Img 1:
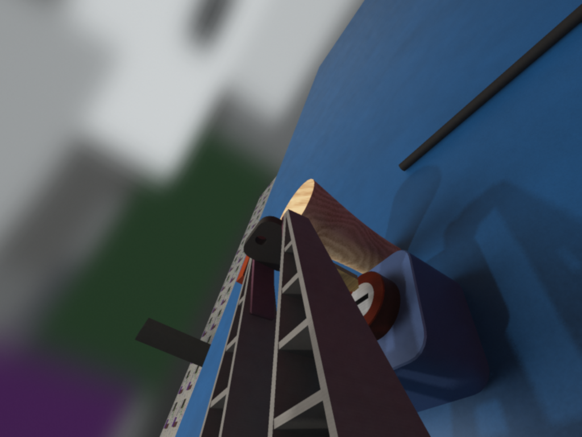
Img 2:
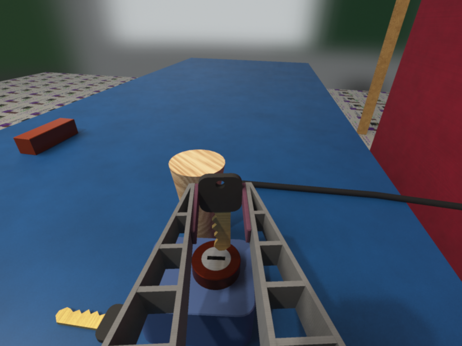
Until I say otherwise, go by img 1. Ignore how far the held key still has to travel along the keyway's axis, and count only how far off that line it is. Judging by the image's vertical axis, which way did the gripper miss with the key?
Up
